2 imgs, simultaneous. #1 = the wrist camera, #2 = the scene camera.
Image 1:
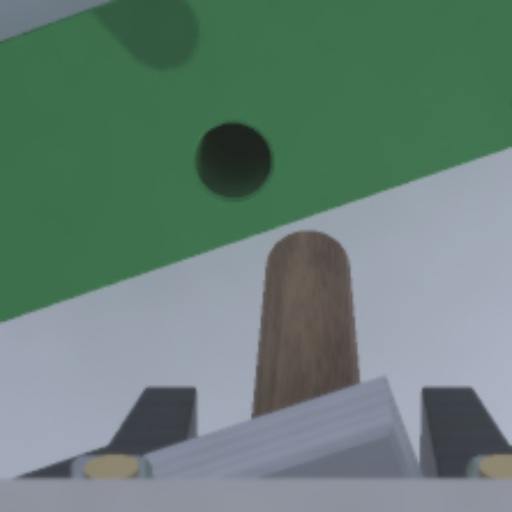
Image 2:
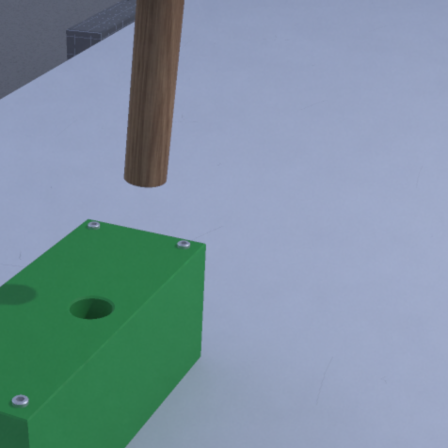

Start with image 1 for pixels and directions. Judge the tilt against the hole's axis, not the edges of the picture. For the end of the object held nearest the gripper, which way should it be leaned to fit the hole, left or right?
left

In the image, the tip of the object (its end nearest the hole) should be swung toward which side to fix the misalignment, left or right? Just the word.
right

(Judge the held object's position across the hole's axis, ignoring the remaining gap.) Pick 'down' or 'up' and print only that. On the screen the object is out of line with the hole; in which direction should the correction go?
up

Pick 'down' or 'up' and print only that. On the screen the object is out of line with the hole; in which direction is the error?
down

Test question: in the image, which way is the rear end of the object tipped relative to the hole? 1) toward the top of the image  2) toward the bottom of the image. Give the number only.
2

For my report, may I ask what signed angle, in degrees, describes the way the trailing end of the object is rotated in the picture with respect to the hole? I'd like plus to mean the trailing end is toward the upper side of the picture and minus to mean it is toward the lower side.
-4.4°
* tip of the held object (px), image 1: (307, 270)
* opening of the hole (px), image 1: (232, 161)
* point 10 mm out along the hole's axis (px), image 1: (227, 172)
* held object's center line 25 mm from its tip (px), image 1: (307, 340)
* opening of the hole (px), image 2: (91, 307)
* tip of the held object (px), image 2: (145, 178)
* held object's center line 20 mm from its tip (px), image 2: (151, 105)
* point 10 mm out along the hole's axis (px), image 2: (90, 276)
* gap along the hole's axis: 37.8 mm
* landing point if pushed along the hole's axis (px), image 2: (144, 301)
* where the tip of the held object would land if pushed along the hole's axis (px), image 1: (314, 210)

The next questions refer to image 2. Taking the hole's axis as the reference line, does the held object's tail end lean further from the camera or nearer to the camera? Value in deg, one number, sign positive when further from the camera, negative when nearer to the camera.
-2.1

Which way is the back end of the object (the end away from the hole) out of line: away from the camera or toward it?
Toward it
